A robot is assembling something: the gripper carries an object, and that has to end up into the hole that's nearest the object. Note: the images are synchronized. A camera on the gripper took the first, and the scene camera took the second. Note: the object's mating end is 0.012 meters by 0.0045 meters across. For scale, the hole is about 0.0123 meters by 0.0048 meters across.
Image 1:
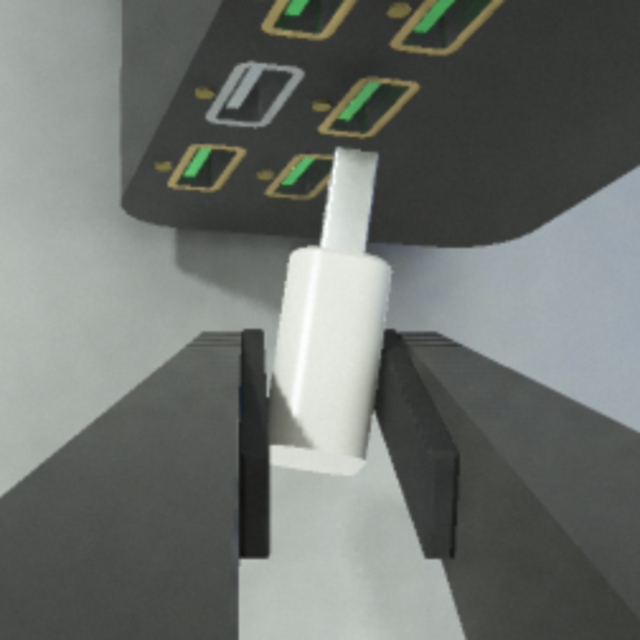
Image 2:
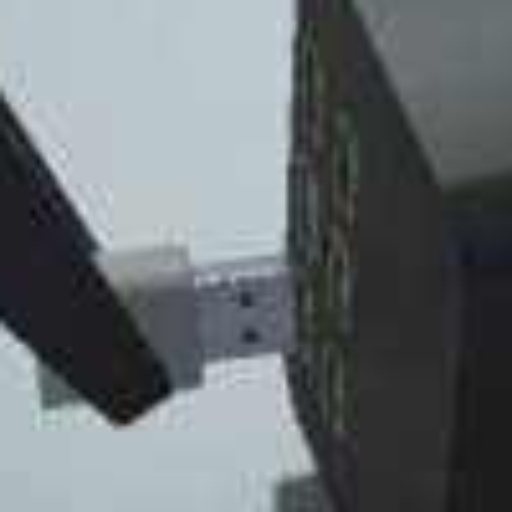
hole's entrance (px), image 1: [367, 108]
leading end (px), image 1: [352, 169]
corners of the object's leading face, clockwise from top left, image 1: [336, 145], [378, 151], [367, 191], [328, 185]
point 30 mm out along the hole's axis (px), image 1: [380, 379]
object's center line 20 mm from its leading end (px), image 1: [327, 345]
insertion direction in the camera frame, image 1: [-0.02, -0.97, 0.22]
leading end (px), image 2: [291, 302]
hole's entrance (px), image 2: [340, 280]
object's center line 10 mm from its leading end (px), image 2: [211, 313]
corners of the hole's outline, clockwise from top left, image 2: [335, 232], [348, 260], [344, 327], [332, 299]
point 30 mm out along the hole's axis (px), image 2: [106, 332]
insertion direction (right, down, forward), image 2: [0.96, -0.22, 0.16]
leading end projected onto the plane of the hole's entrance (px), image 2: [337, 291]
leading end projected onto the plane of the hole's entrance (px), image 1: [350, 119]

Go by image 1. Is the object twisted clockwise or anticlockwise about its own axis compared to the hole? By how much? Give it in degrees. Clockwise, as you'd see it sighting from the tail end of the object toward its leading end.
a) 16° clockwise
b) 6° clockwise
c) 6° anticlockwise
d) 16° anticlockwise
d

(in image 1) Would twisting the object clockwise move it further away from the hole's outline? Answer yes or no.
No

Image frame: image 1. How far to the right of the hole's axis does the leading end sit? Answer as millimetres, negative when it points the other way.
-1.9

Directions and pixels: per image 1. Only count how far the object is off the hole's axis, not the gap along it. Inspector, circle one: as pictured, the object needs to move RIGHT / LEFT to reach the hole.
Right

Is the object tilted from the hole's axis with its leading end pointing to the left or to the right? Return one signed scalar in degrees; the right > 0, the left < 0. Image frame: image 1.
10

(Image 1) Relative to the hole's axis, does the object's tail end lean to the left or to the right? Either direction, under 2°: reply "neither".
left

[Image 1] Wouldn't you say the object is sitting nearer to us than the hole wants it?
No

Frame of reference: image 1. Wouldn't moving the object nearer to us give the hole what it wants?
Yes
